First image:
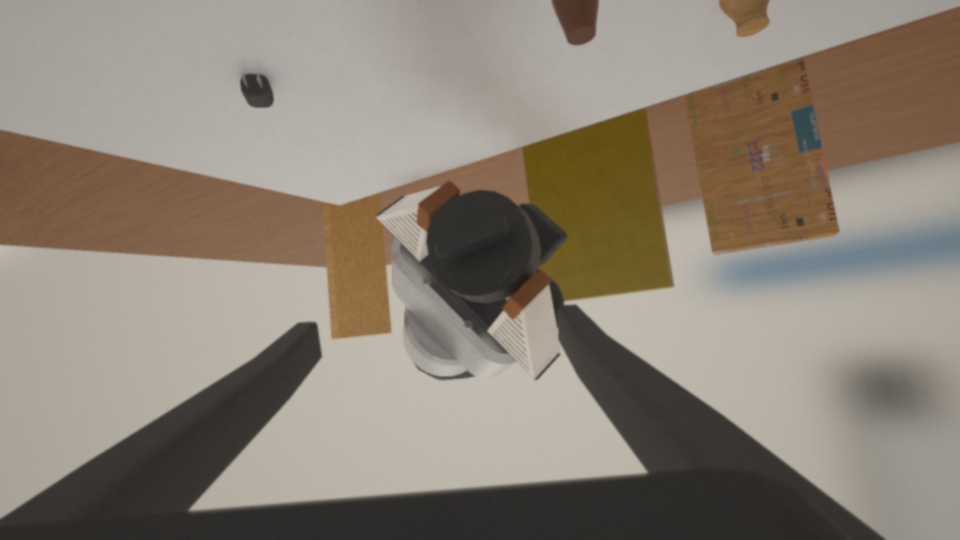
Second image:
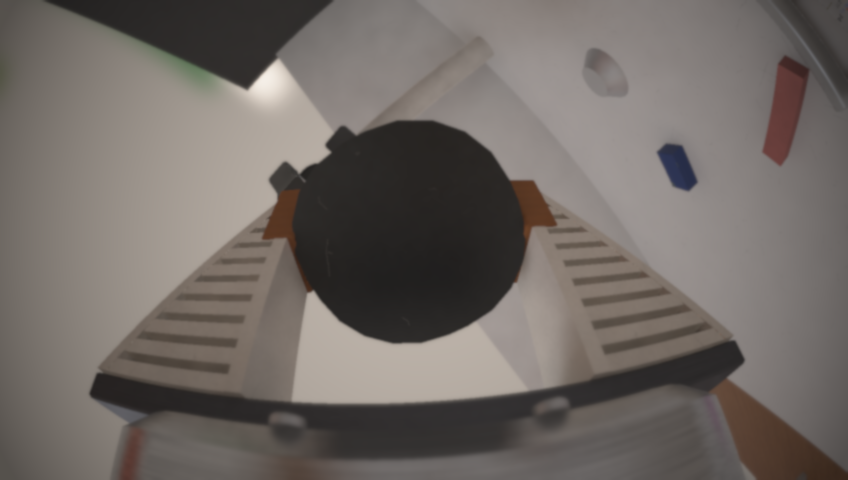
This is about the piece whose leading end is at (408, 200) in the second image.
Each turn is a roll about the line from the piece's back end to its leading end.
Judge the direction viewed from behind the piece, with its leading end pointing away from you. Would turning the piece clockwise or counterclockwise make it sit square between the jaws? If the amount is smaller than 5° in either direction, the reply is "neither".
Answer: Clockwise
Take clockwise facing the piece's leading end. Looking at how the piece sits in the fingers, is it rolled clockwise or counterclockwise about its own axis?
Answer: Clockwise
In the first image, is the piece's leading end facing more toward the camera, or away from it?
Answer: Toward
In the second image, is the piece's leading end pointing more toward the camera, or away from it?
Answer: Away
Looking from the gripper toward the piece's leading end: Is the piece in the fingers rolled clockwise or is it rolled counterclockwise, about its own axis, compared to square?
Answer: Counterclockwise
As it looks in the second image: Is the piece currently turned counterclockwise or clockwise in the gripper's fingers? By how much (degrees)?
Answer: Counterclockwise, 25°
